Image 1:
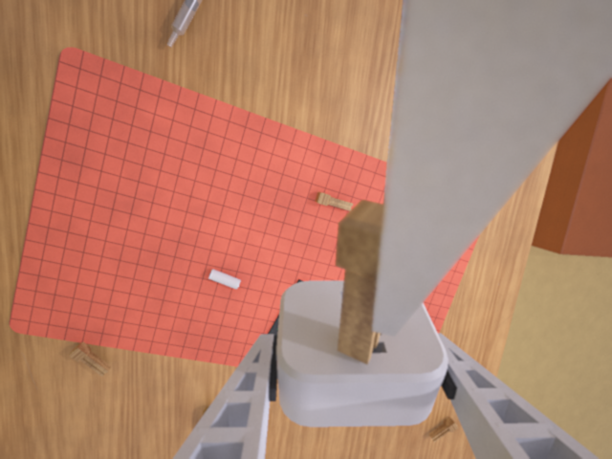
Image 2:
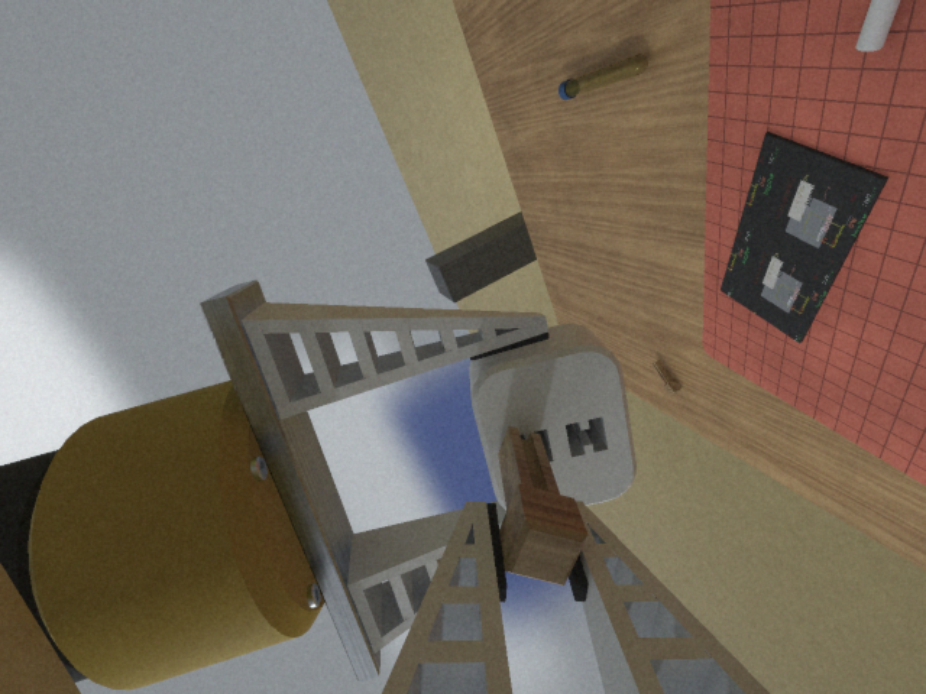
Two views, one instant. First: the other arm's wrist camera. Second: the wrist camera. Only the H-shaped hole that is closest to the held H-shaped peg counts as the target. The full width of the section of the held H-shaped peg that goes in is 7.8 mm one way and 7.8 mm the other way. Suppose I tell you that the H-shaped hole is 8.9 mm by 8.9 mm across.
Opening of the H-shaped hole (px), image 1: (365, 338)
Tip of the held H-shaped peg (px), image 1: (358, 346)
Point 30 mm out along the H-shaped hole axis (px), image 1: (381, 240)
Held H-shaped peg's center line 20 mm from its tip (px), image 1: (367, 283)
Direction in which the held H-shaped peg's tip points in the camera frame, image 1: [-0.01, 0.86, 0.51]
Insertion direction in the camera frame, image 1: [-0.01, 0.86, 0.51]
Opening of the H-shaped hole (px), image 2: (532, 449)
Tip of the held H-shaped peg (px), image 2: (518, 444)
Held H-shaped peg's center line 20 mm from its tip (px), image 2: (531, 494)
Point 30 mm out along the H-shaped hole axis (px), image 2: (556, 533)
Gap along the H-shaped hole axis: 1 mm
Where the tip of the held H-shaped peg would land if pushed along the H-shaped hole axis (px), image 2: (518, 443)
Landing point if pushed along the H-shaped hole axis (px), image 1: (357, 347)

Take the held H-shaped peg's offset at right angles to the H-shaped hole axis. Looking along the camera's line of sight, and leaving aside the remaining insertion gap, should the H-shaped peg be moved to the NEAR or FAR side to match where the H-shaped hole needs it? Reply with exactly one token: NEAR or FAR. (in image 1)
FAR

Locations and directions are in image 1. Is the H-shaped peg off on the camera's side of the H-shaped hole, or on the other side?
the camera's side

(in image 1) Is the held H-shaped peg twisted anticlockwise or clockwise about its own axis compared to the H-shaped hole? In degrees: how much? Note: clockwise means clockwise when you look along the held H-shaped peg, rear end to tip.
Clockwise, 31 degrees

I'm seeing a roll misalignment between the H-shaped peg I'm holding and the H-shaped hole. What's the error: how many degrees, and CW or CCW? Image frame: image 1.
31° CW

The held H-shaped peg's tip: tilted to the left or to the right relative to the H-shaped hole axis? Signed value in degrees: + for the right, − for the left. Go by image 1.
0

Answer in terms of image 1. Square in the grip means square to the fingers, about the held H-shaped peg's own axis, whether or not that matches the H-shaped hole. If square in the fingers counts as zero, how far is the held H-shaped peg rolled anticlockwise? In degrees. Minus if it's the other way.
-16

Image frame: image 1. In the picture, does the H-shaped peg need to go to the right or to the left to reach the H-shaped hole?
It needs to go to the right.

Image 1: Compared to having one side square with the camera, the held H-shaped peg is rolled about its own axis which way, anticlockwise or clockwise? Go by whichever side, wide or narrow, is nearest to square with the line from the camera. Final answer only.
Clockwise

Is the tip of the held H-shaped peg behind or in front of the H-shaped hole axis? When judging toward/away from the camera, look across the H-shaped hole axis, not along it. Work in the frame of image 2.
In front
